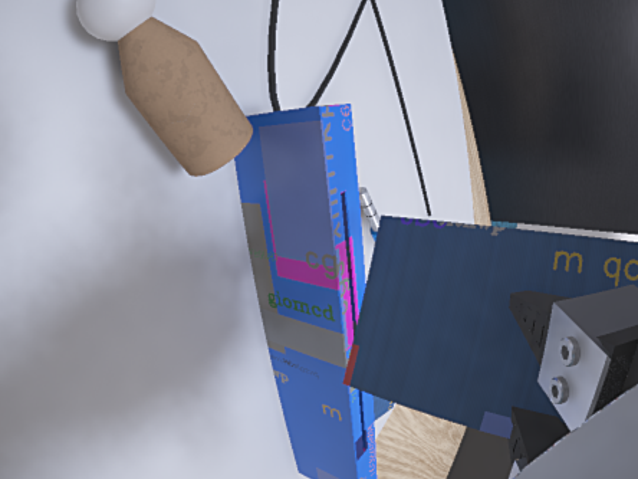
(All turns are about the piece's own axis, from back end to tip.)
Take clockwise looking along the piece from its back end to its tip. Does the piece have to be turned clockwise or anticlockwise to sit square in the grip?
anticlockwise
